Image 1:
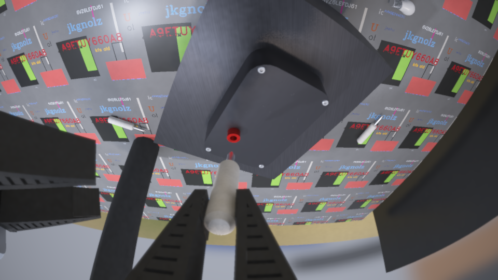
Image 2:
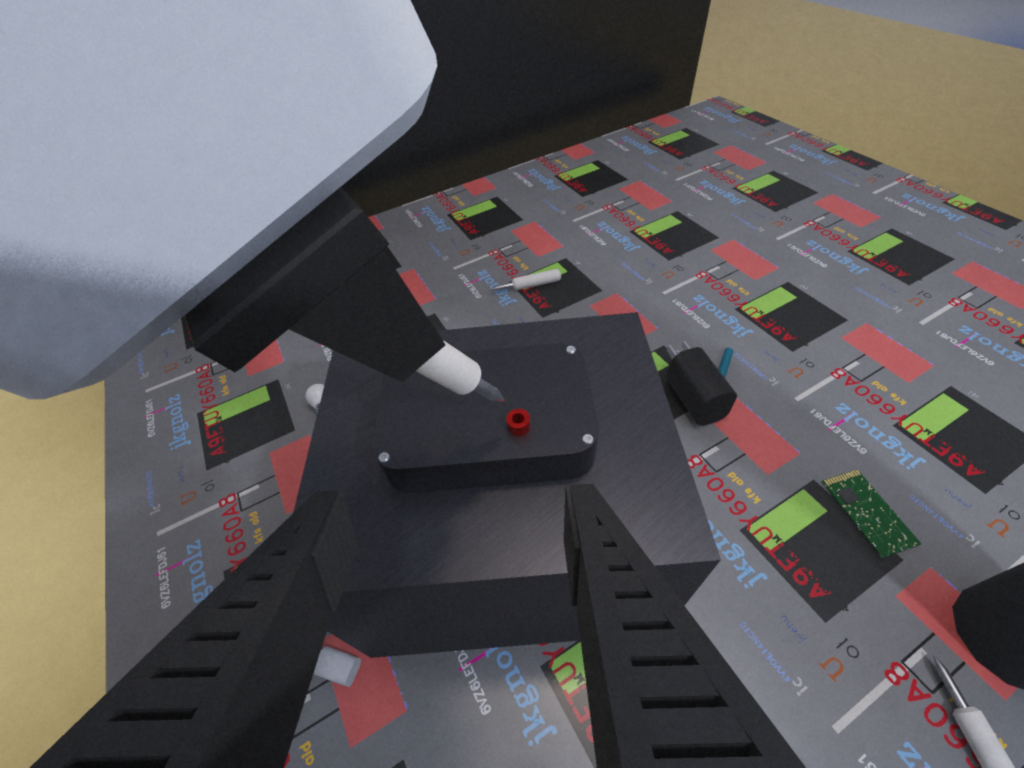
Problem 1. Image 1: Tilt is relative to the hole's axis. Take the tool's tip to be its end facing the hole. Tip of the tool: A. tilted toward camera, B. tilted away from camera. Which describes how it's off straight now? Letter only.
B

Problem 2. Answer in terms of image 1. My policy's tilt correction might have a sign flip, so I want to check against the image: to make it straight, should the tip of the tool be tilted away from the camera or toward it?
The tip should be tilted toward the camera.

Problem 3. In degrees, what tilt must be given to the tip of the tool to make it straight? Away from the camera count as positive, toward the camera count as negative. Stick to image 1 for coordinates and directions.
-29.5°

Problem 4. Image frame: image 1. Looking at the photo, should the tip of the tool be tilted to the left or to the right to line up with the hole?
To the left.

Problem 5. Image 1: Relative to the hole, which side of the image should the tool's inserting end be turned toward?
Left

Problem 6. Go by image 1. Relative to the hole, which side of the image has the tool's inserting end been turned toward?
Right

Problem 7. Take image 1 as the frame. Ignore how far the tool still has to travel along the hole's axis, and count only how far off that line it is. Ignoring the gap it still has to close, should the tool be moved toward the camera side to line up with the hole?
No
